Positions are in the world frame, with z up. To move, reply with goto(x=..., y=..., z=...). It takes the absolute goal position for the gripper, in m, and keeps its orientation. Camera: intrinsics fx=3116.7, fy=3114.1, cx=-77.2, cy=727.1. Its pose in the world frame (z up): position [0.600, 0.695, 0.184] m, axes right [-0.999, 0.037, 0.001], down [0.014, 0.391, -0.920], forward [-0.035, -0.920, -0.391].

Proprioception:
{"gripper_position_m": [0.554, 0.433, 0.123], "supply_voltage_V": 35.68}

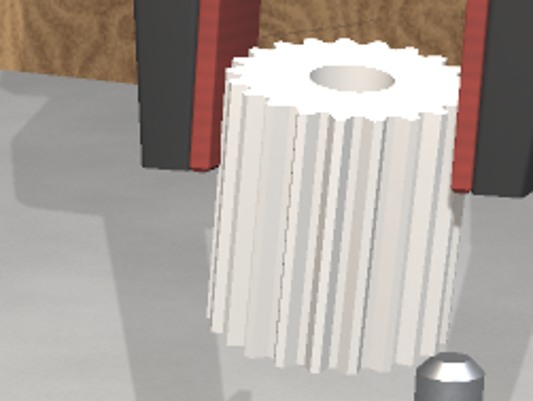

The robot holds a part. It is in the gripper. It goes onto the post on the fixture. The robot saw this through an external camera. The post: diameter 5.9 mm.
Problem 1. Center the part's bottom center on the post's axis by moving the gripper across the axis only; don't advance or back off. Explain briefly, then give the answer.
Now at [0.554, 0.433, 0.123]
Move by [-0.010, 0.004, 0.000]
x: 0.554 - 0.010 = 0.544
y: 0.433 + 0.004 = 0.437
z: 0.123 + 0.000 = 0.123
Final answer: goto(x=0.544, y=0.437, z=0.123)

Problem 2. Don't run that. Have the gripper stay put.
goto(x=0.554, y=0.433, z=0.123)
